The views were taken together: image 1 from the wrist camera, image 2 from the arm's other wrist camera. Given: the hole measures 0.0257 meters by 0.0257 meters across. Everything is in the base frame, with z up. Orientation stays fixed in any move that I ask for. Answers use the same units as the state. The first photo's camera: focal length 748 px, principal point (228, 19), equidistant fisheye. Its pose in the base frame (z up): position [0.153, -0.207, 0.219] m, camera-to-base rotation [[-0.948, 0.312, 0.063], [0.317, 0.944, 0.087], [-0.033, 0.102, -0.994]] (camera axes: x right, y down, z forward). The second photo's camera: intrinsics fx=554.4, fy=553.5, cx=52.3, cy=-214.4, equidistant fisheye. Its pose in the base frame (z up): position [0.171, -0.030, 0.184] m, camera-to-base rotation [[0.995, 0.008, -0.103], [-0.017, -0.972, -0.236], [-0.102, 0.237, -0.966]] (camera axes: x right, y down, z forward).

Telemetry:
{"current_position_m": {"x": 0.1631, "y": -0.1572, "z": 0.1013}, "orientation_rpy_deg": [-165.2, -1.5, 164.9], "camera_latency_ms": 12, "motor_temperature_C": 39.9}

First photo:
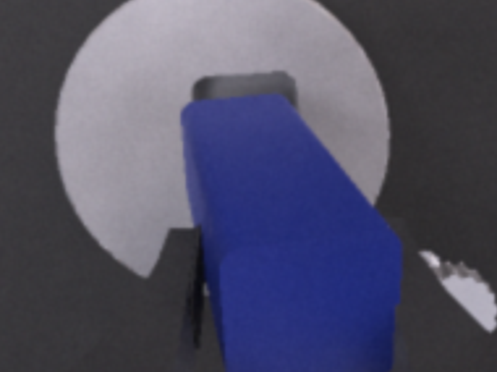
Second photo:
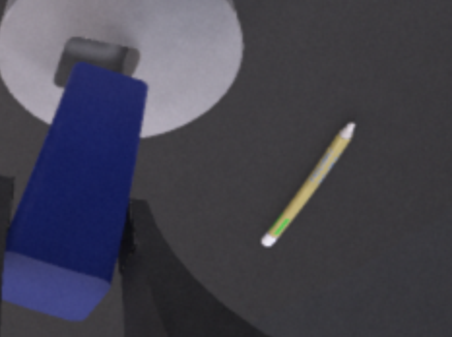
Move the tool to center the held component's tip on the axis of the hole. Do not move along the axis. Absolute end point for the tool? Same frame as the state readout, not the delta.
{"x": 0.1608, "y": -0.1583, "z": 0.1013}
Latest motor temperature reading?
39.9 C
